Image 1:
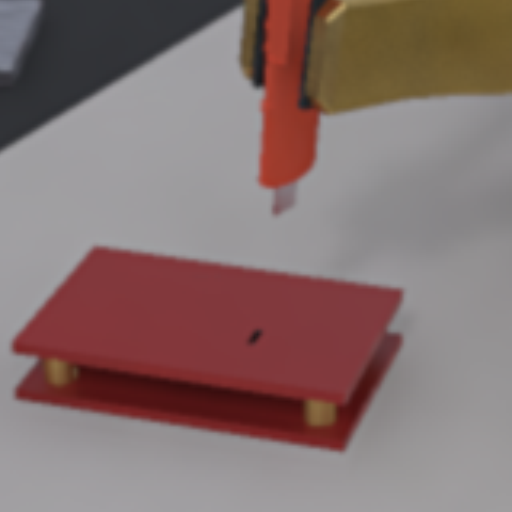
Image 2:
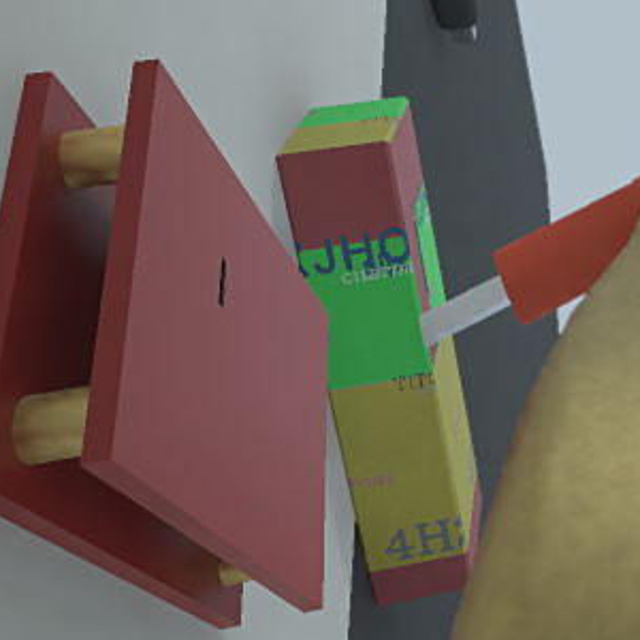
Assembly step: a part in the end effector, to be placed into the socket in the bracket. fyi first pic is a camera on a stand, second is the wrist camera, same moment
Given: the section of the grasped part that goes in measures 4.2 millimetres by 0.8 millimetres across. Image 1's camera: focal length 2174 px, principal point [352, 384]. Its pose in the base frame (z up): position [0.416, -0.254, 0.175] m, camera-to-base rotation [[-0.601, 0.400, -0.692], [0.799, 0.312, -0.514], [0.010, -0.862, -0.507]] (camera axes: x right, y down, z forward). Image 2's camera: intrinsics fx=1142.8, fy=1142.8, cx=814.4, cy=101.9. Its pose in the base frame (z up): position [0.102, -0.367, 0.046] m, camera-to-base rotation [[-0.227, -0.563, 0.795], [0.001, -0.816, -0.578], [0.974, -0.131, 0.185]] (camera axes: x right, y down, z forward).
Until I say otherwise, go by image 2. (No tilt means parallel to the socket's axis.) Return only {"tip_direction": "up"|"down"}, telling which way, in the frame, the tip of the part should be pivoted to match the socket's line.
{"tip_direction": "up"}
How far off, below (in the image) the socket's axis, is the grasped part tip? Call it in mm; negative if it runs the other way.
+7.1
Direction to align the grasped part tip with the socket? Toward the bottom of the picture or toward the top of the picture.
Up
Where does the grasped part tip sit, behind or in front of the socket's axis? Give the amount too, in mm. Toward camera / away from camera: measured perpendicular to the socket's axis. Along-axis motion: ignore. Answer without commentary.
5.7 mm in front
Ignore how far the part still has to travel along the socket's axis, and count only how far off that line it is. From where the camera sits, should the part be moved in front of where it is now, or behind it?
behind
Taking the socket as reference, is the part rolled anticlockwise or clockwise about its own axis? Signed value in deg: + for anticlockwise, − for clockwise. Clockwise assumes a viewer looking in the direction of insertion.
-30
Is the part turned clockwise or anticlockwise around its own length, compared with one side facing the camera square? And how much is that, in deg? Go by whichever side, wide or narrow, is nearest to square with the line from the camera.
32 degrees anticlockwise
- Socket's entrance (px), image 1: [255, 337]
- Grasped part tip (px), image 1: [283, 209]
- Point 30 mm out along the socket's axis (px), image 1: [252, 160]
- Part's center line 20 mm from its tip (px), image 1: [292, 112]
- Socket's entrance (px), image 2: [222, 282]
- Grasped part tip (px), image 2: [423, 331]
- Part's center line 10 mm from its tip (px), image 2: [526, 278]
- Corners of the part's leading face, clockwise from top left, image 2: [419, 315], [423, 321], [427, 347], [423, 341]
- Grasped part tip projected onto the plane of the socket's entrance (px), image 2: [208, 366]
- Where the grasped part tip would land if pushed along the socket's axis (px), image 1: [284, 312]
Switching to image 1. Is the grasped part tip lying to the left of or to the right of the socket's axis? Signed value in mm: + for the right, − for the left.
+4.6
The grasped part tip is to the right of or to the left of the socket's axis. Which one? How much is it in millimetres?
4.6 mm right
